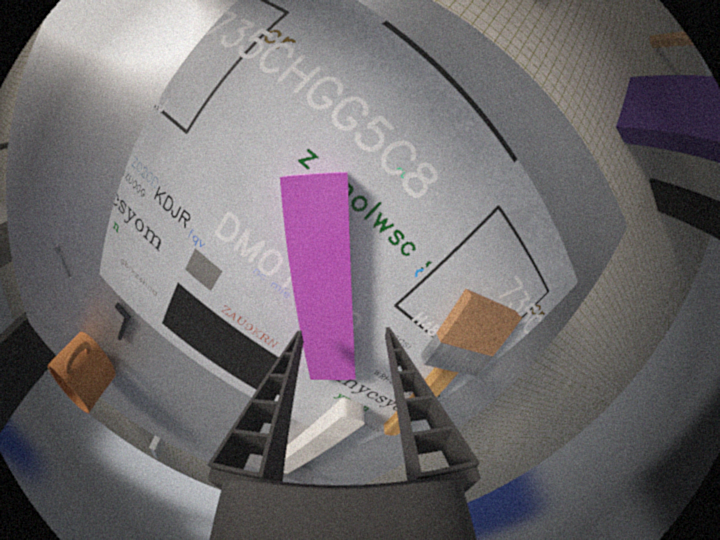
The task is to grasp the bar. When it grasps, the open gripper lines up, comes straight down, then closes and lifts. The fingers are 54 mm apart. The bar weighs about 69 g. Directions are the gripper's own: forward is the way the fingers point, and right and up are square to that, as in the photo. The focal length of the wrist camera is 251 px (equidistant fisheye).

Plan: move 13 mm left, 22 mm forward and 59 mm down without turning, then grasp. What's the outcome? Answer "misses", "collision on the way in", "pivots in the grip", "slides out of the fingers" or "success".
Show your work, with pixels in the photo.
Open fingertips: (302, 372) and (365, 370)
Their height above the table: 7 mm
Way in: clear.
The fingers overlap it by 5 mm from their tips.
Width at the pads: 38 mm
Once gripped, the pads press on it head-on.
Weight: about 69 g
Center of mass: (323, 295), 78 mm horizontally from the middle of where it's gripped
The pads can hold that.
Answer: success

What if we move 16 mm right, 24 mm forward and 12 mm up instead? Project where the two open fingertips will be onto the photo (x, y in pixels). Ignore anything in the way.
(327, 301) and (403, 297)

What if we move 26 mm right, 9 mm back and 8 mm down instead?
(343, 352) and (426, 346)

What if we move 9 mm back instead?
(300, 345) and (387, 342)

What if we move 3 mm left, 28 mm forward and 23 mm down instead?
(308, 335) and (376, 333)
